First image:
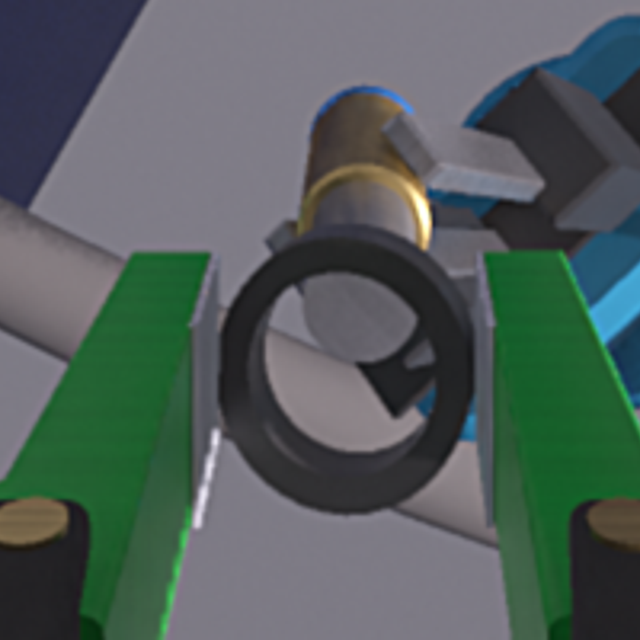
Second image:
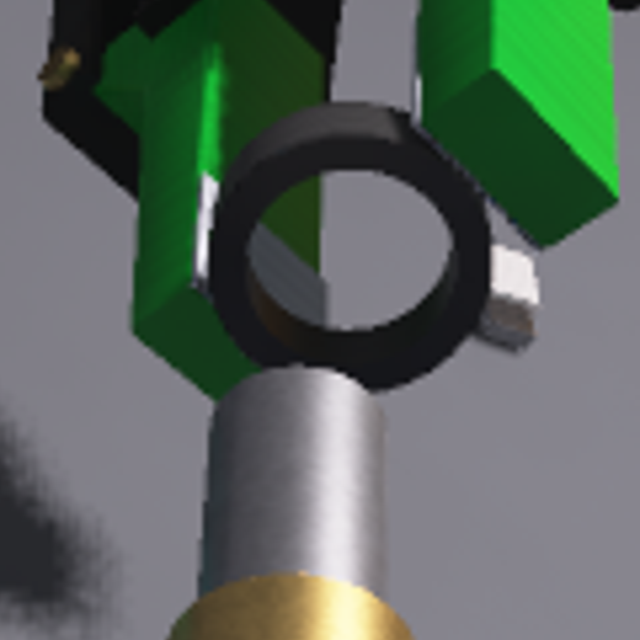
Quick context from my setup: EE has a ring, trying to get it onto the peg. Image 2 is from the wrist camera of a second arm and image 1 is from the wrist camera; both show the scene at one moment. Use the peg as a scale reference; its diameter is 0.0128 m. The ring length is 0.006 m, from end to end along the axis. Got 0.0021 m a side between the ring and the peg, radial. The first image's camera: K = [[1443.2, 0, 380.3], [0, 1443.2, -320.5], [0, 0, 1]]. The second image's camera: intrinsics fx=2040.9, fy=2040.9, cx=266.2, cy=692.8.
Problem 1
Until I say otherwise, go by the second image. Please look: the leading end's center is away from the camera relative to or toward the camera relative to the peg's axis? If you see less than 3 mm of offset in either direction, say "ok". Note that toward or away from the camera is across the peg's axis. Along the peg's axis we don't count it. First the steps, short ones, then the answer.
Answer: The second image: leading end at (350, 270), peg at (298, 434)
The first image: leading end at (354, 353), peg at (360, 303)
Let g be the gap along the axis, d the offset away from the second image's camera, and s the offset to the right in the second image
s ≈ 3.6 mm
In the second image it looks 13.2 mm out along the axis: 0.69 g - 0.73 d + 0.01 s = 13.2
In the first image it looks -0.4 mm across the axis (right is positive): -0.69 d + 0.72 s = -0.4
Solving: g = 23.7 mm, d = 4.3 mm
Answer: Away
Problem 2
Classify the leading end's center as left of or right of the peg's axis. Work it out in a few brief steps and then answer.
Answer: Leading end at (350, 270), peg at (298, 434)
Gap along the axis ≈ 23.8 mm
Pushed straight on, it lands at (348, 479)
Its miss has a component of 50.3 px right
Scale that way ≈ 13.81 px/mm
Offset = 50.3 / 13.81 = 3.6 mm
Answer: Right
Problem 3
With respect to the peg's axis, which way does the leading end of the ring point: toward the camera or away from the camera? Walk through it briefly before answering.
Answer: Leading end at (350, 270)
10 mm back along its center line: (348, 218)
If it were straight, that would be at (351, 194)
The difference has a component of 22.6 px away from the camera
At about 9.74 px/mm, that's 22.6 / 9.74 = 2.3 mm
Its rear end leans asin(2.3 / 10) = 13° that way, so its leading end points toward the camera
Answer: Toward
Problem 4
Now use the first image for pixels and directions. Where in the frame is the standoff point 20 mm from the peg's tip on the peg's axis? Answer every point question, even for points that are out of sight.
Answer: (357, 394)
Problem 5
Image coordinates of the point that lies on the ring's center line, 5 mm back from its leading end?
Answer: (343, 369)
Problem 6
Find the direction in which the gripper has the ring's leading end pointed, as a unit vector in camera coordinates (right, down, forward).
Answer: [0.17, 0.16, 0.97]
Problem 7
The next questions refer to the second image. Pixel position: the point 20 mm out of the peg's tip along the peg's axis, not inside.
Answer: (304, 256)
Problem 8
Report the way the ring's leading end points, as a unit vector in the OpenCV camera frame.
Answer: [-0.02, 0.60, -0.80]
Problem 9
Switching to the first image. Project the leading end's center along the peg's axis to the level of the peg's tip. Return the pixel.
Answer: (358, 251)
